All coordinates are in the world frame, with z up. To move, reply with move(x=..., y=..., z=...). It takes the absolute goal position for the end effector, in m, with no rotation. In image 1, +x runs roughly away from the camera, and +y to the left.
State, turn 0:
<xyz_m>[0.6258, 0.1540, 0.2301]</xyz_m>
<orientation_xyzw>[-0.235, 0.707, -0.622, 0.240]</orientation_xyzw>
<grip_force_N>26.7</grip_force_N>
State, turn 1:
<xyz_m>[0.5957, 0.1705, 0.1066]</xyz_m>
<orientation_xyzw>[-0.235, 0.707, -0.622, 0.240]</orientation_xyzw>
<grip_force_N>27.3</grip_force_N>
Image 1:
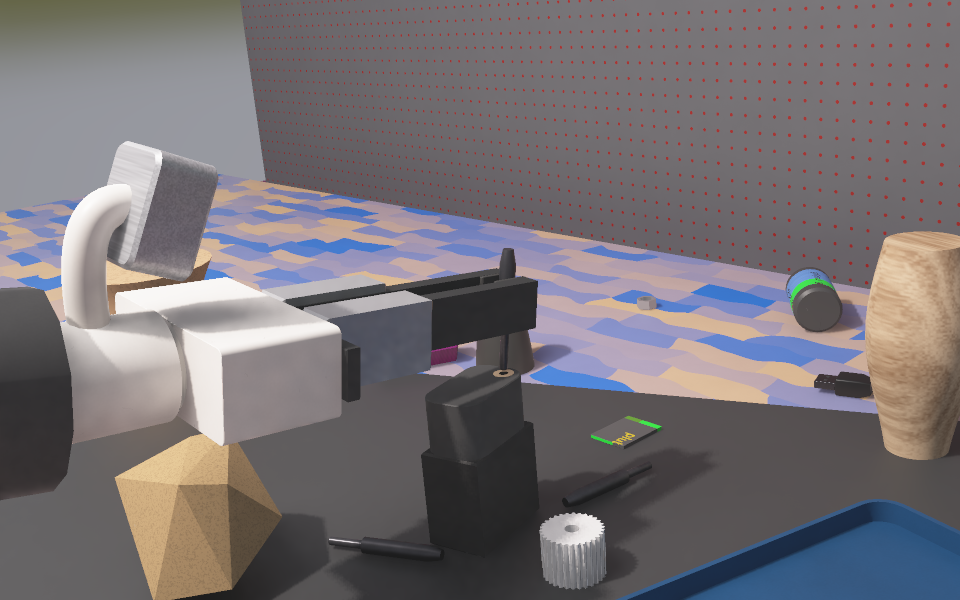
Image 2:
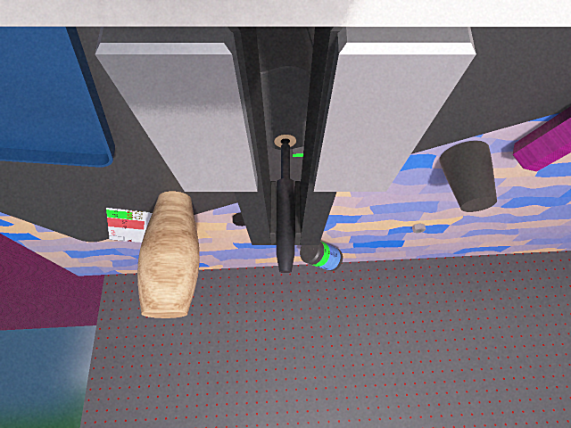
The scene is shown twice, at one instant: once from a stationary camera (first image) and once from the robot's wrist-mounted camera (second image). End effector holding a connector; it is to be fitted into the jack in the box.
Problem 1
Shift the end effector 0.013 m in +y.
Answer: move(x=0.5957, y=0.1835, z=0.1066)
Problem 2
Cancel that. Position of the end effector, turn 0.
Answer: [0.6258, 0.1540, 0.2301]
